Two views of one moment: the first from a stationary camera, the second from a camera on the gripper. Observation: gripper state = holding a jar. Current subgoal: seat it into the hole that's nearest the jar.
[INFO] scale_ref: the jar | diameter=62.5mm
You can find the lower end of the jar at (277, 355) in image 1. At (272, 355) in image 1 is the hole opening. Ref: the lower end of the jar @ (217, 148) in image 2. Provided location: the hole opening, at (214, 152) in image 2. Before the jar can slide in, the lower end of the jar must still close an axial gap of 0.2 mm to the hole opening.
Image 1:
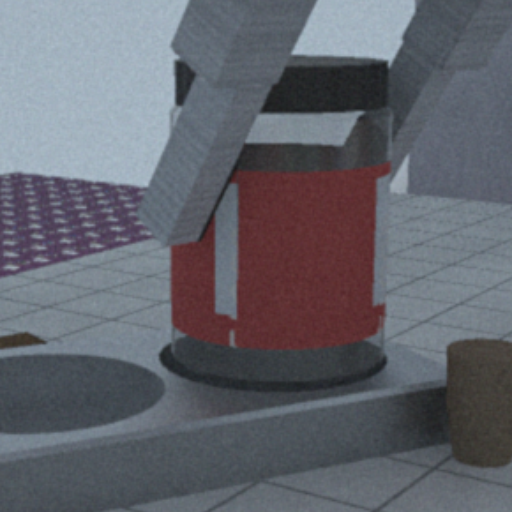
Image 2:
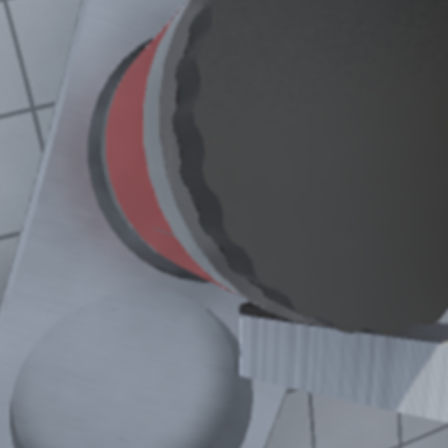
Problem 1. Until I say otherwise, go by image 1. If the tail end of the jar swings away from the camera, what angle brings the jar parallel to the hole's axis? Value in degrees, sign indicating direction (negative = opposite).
0
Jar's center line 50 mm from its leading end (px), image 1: (279, 186)
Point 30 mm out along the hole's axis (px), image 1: (274, 256)
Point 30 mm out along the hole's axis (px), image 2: (253, 145)
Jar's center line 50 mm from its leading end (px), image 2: (294, 134)
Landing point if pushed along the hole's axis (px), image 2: (217, 148)
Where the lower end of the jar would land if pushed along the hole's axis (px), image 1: (277, 355)

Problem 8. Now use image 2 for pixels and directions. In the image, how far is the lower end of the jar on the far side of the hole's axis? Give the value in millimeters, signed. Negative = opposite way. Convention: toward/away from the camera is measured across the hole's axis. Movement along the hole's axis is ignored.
1

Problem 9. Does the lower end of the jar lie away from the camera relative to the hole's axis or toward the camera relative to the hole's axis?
Away
